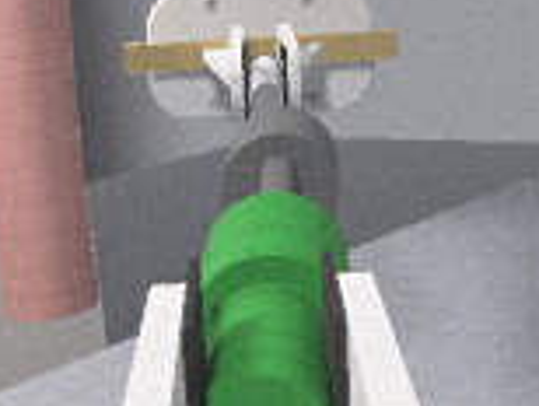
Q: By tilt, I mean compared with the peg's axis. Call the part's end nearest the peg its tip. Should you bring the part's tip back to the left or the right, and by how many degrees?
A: The left, 3°
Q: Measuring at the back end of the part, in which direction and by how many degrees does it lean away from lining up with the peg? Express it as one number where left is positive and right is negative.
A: +3°
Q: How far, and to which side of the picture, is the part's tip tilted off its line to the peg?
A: 3° to the right
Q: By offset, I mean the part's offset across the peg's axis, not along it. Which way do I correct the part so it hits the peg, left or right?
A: left
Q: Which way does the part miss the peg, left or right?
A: right
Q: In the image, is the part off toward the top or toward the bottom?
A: Bottom
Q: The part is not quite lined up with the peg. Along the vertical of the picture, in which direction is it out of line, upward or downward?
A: Downward
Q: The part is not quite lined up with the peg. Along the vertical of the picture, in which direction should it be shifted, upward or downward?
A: Upward
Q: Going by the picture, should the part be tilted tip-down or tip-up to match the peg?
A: tip-down
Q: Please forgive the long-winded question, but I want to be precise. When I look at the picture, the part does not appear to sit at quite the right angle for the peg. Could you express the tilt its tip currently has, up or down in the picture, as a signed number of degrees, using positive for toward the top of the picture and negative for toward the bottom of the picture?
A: +6°
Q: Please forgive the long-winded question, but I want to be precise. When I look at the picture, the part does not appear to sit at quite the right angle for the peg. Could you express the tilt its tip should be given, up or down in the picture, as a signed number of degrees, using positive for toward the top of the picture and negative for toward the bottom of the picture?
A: -6°
